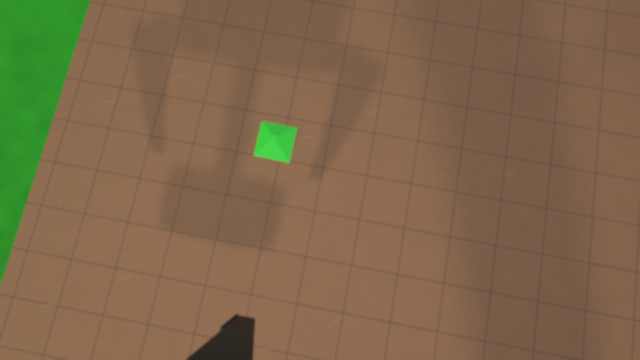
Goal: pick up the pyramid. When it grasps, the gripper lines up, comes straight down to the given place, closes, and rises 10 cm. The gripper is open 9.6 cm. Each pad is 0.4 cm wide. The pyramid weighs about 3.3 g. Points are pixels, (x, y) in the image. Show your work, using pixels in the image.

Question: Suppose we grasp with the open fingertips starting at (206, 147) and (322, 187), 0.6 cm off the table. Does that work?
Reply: Way in: clear.
Between the pads: nothing. They close 1.3 cm to the side of it.
Answer: No.
